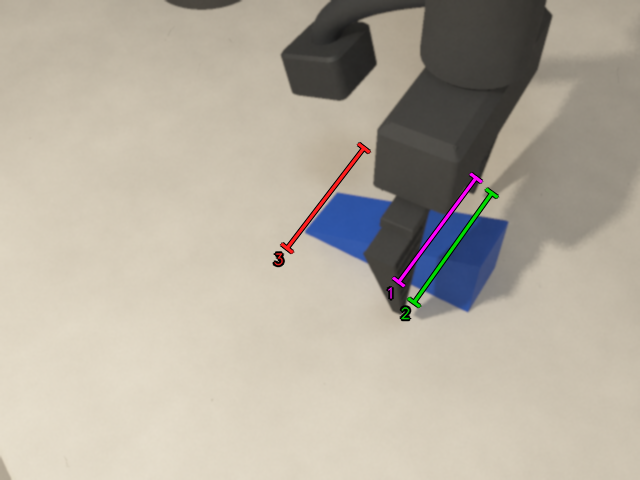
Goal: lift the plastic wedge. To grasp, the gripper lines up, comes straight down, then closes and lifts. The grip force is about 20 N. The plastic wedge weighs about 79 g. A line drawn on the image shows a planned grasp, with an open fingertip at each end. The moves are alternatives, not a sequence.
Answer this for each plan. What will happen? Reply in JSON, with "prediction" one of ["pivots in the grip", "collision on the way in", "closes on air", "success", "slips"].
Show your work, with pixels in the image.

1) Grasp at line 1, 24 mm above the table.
Open fingertips: (398, 281) and (476, 177)
Way in: clear.
The fingers overlap it by 7 mm from their tips.
Width at the pads: 36 mm
Once gripped, the pads press on it head-on.
Weight: about 79 g
Center of mass: (424, 246), 4 mm horizontally from the middle of where it's gripped
The pads can hold that.
Answer: {"prediction": "success"}

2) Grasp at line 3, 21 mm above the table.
Open fingertips: (287, 248) and (363, 148)
Way in: clear.
Between the pads: nothing. They close 15 mm short of it.
Answer: {"prediction": "closes on air"}
